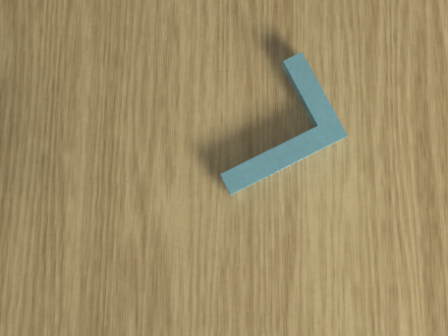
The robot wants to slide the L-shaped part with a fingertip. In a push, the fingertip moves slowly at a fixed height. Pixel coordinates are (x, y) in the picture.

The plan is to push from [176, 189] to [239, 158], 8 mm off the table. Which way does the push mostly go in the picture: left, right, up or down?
right

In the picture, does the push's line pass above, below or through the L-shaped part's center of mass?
Through it

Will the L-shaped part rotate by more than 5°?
No.
